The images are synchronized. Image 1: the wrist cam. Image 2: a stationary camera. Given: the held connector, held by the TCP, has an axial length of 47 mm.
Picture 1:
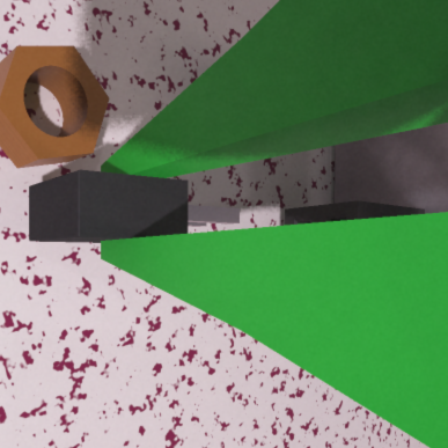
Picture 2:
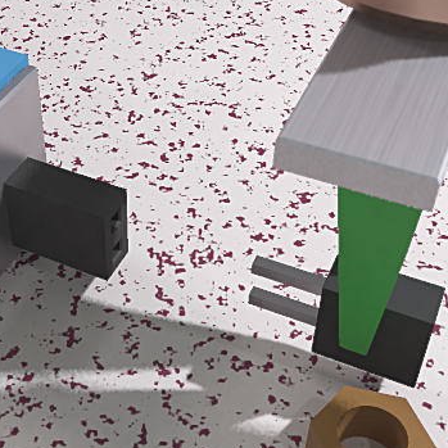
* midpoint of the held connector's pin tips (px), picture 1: x=217, y=218
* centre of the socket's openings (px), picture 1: x=318, y=227
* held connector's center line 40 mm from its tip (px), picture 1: x=79, y=210
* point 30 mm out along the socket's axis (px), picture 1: x=245, y=221
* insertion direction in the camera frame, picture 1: [0.86, 0.02, 0.51]
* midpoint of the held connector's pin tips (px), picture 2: x=252, y=279
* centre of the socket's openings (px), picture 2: x=116, y=235
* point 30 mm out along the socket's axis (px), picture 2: x=212, y=269
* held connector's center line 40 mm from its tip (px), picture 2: x=402, y=329
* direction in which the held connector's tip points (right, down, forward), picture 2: [-0.89, -0.27, 0.37]
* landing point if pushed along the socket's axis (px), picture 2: x=116, y=232
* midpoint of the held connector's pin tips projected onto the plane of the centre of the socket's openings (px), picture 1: x=323, y=227

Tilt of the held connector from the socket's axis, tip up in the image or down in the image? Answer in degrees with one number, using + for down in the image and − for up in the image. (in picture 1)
-1

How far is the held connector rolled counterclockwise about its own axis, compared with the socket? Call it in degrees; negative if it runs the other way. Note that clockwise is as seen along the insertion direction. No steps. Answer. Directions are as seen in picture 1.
0

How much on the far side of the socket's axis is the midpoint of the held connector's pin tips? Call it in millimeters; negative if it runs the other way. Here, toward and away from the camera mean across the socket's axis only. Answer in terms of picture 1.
-1.5

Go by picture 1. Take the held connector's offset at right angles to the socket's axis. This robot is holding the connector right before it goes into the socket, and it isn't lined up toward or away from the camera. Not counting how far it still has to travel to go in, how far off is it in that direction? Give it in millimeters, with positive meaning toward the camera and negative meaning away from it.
+1.5 mm

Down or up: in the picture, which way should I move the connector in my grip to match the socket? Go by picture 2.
down
